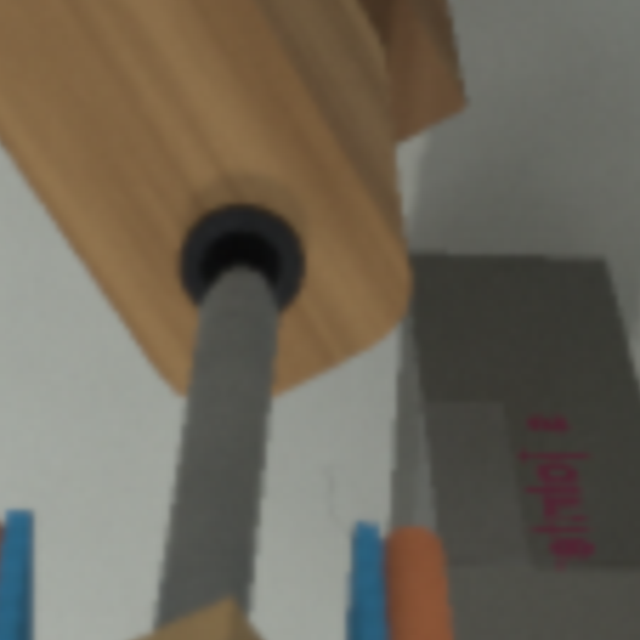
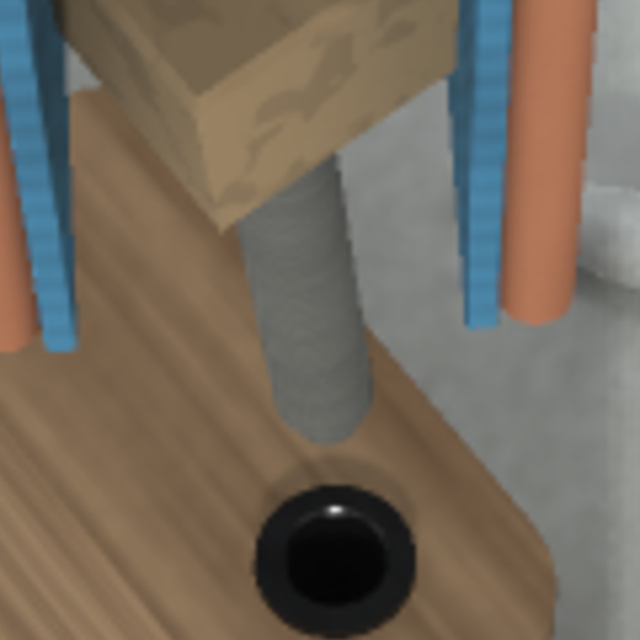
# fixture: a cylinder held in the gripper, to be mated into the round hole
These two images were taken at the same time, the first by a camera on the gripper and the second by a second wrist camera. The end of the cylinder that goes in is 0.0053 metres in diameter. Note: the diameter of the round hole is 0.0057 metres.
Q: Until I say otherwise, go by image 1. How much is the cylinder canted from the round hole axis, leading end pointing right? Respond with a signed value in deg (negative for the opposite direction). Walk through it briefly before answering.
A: Leading end at (242, 293)
30 mm back along its center line: (209, 561)
If it were straight, that would be at (241, 522)
The difference has a component of 32.0 px left
At about 17.42 px/mm, that's 32.0 / 17.42 = 1.8 mm
Its back end leans asin(1.8 / 30) = 3° that way, so its leading end points right
So: 3
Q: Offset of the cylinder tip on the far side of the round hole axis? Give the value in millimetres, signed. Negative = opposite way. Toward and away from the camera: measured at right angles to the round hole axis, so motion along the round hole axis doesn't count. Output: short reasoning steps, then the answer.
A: Image 1: leading end at (242, 293), round hole at (241, 269)
Image 2: leading end at (327, 413), round hole at (335, 557)
Let g be the gap along the axis, d the offset away from image 1's camera, and s the offset to the right in image 1
s ≈ 0.0 mm
In image 1 it looks 1.6 mm out along the axis: 0.42 g + 0.91 d = 1.6
In image 2 it looks 7.7 mm out along the axis: 0.43 g - 0.9 d + 0.06 s = 7.7
Solving: g = 11.0 mm, d = -3.3 mm
So: -3.3
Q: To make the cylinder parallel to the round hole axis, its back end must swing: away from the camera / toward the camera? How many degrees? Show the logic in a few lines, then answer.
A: If it were straight, the cylinder would be seen about 26° from end-on
It's seen about 31° from end-on
Its back end leans 31 - 26 = 5° away from the camera, so its leading end points toward the camera
So: toward, 5°
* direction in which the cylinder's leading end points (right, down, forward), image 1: [0.01, -0.64, 0.77]
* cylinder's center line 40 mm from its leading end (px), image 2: (266, 85)
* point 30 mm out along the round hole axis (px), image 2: (326, 296)
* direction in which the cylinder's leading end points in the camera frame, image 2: [0.00, 0.33, 0.94]
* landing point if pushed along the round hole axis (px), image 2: (330, 503)
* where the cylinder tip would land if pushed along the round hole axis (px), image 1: (242, 225)
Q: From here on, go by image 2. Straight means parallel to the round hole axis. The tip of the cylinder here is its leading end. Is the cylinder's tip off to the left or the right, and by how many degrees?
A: The right, 3°
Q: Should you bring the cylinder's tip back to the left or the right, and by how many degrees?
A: The left, 3°
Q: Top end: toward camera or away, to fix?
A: away
